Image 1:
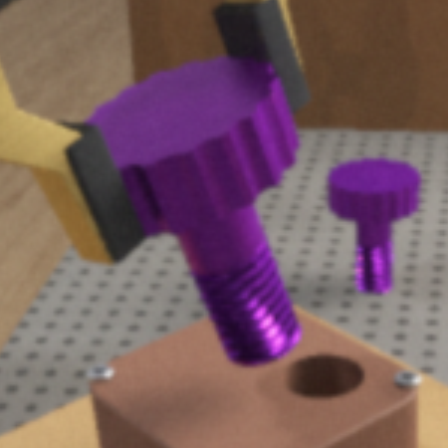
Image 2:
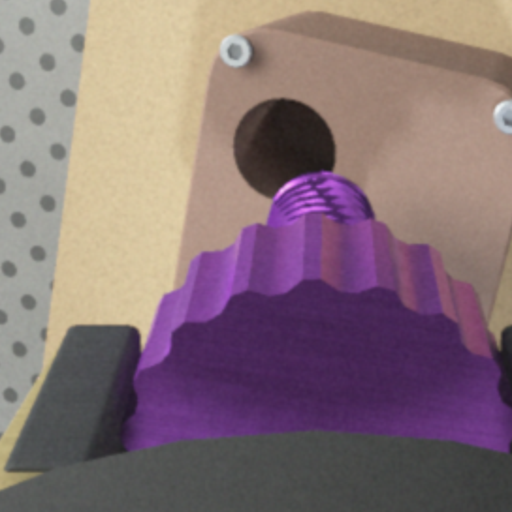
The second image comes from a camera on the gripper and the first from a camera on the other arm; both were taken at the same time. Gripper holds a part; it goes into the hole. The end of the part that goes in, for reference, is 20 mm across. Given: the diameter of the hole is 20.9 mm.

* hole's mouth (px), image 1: (323, 375)
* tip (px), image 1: (263, 343)
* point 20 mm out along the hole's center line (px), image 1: (320, 305)
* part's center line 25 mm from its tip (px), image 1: (230, 259)
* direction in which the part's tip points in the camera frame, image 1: [0.22, 0.73, 0.64]
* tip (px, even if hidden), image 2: (321, 219)
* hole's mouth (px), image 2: (283, 150)
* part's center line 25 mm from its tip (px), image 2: (321, 287)
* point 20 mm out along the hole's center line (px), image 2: (252, 176)
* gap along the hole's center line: 11.3 mm
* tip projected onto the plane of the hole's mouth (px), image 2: (335, 202)
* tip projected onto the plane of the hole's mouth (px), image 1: (266, 382)

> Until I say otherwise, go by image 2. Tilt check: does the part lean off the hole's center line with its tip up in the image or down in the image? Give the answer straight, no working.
up

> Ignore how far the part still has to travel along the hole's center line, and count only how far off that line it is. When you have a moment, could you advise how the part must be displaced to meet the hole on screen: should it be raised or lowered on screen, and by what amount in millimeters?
Raised, 9.8 mm

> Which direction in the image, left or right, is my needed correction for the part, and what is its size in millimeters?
Left, 10.3 mm

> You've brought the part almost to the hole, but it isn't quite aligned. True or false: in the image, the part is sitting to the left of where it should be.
False

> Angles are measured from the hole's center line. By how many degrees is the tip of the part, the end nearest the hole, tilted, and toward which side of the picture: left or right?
14° to the left

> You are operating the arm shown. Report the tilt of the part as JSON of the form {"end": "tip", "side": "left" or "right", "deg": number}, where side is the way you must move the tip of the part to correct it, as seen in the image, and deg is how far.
{"end": "tip", "side": "right", "deg": 14}
